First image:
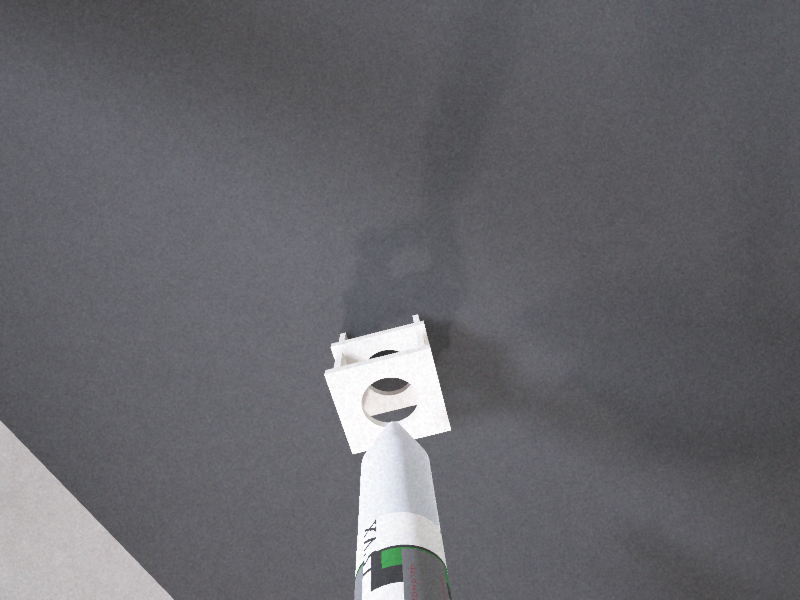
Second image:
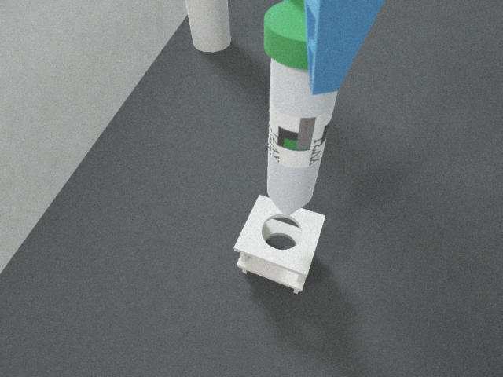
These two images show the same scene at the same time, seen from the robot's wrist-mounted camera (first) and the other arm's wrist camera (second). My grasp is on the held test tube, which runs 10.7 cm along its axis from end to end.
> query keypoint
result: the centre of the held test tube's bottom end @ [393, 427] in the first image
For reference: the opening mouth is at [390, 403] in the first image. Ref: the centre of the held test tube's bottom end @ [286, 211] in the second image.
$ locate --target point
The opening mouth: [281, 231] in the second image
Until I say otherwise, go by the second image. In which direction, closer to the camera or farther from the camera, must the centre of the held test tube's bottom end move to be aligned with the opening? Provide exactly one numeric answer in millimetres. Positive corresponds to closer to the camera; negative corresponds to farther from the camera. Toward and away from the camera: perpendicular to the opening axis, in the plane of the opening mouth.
2

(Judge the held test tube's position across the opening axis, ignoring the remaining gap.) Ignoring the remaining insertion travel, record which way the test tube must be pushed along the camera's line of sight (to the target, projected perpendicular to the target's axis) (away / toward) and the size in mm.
Toward, 2 mm

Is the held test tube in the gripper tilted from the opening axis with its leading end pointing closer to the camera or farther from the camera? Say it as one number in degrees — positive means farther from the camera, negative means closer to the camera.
0

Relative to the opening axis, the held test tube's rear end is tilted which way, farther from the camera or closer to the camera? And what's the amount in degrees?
0°
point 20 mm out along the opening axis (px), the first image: [391, 431]
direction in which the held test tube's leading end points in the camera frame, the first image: [-0.05, -0.33, 0.94]
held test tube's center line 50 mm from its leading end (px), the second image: [294, 152]
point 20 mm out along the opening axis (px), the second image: [283, 214]
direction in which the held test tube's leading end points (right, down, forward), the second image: [0.02, 0.60, 0.80]
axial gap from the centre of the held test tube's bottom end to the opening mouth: 21 mm
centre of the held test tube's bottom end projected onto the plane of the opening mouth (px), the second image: [284, 229]
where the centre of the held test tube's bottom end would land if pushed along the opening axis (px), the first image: [392, 398]

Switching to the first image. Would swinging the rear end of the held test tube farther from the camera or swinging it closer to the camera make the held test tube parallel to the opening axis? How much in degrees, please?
0°

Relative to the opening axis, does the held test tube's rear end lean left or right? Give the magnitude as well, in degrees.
0°
